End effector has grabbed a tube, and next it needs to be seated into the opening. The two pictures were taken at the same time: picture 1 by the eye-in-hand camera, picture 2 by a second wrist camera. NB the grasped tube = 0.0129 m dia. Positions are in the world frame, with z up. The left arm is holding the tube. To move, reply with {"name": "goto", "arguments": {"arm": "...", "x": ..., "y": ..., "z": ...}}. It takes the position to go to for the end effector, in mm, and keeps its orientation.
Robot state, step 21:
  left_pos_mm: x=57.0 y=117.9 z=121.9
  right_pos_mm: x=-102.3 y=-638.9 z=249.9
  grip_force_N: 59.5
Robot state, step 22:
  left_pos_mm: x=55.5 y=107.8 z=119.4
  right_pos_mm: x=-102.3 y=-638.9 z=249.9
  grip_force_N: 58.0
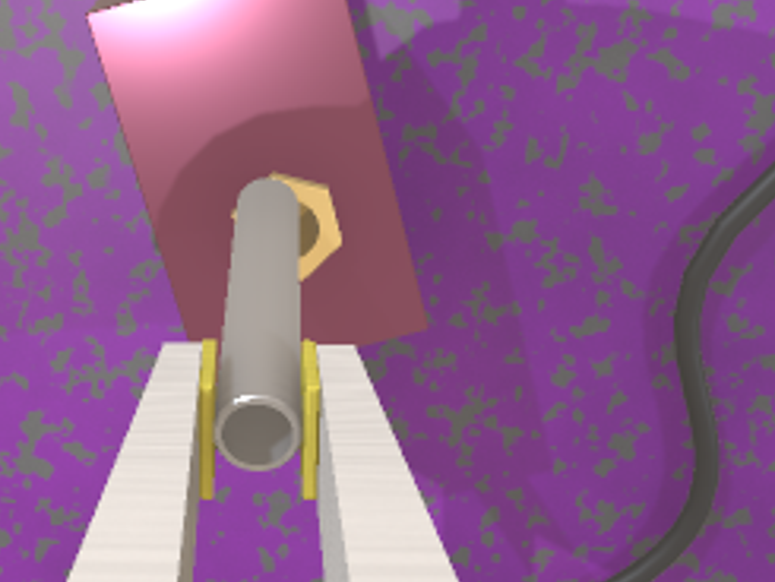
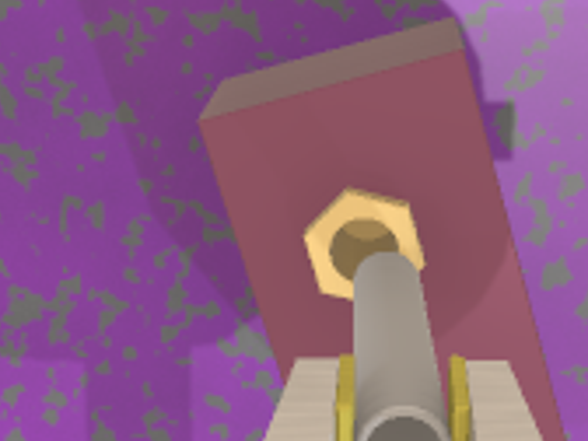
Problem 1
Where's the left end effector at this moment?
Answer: x=55.5 y=107.8 z=119.4
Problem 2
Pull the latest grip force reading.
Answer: 58.0 N
